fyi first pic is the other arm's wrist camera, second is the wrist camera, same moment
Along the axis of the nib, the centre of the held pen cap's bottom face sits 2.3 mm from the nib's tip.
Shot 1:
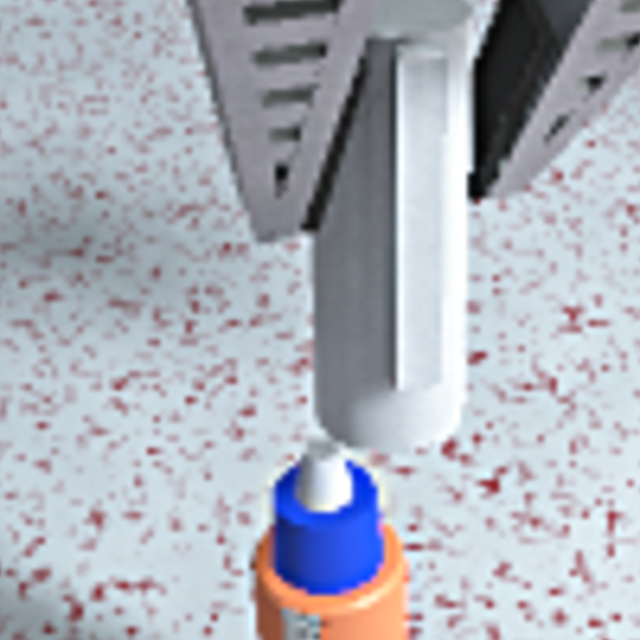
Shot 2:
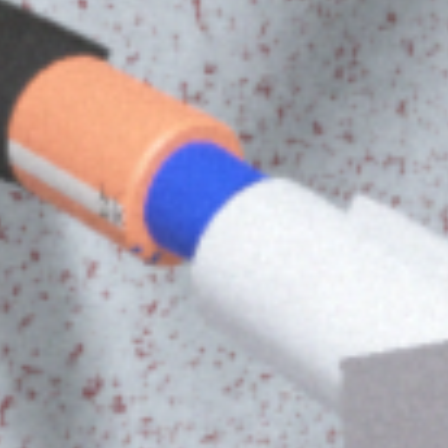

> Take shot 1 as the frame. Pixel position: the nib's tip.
x=321, y=448
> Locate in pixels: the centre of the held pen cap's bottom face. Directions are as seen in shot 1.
x=388, y=412
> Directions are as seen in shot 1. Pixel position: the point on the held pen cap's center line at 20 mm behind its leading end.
x=388, y=252
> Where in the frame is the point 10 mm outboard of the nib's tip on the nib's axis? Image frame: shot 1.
x=316, y=373
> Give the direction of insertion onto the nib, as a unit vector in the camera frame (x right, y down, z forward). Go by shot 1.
[0.03, 0.88, 0.48]
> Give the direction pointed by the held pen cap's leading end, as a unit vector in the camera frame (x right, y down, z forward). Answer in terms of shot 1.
[0.00, 0.90, 0.43]
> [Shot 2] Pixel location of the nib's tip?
x=288, y=251
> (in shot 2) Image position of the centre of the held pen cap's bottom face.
x=254, y=254
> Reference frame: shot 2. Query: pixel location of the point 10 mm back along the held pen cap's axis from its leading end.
x=324, y=300
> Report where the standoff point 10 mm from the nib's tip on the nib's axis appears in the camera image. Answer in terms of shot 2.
x=358, y=291
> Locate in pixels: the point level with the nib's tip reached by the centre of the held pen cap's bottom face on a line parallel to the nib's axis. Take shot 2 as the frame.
x=237, y=245
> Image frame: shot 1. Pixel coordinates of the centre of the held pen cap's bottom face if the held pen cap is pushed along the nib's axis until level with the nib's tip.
x=389, y=429
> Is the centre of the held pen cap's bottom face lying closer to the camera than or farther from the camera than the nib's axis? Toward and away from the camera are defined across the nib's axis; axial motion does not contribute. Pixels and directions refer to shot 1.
farther
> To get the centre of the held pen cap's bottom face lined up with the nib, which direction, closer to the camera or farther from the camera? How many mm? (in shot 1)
2.7 mm closer
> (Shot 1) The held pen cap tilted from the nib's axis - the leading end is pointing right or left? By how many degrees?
2 degrees left
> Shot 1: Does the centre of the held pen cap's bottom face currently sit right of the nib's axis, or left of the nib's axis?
right
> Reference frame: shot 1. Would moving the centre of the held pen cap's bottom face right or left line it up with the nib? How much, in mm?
7.6 mm left
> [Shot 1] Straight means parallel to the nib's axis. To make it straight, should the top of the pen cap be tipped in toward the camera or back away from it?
It should be tipped 3 degrees in toward the camera.
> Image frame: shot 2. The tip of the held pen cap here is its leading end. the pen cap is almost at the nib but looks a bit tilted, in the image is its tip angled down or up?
its tip is angled up.
